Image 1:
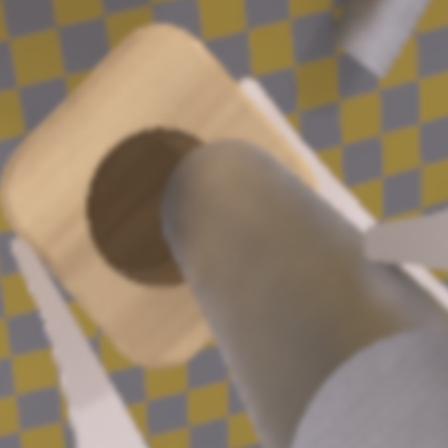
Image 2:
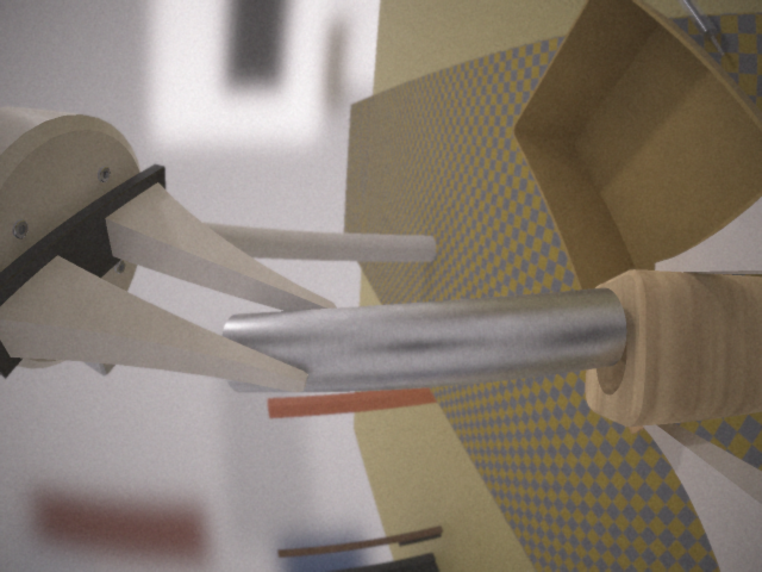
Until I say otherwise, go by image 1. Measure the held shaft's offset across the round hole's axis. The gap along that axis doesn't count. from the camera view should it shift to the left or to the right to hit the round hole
to the left
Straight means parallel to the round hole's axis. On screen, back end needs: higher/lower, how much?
Higher, 9.9°
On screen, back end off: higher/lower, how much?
Lower, 9.9°
